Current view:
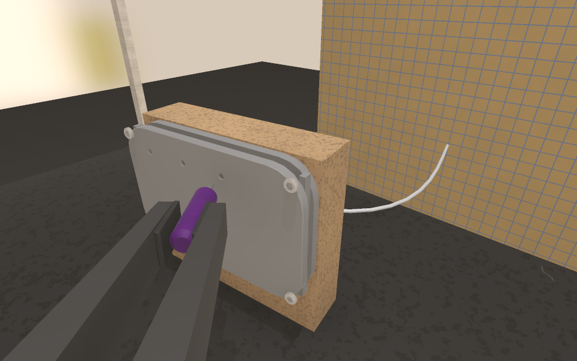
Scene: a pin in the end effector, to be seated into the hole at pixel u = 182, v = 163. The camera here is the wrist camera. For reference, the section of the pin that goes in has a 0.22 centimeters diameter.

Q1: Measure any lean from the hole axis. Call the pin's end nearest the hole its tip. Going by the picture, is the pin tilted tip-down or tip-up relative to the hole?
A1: tip-up
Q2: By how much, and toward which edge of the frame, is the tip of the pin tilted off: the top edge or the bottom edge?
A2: 13° toward the top edge
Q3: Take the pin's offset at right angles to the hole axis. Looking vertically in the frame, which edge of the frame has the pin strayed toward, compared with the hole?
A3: The bottom edge
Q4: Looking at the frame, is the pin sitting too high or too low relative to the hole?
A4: Too low
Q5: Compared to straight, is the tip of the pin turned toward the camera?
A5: No
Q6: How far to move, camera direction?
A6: 15.7 mm away from the camera.
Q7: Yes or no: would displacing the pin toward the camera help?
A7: No
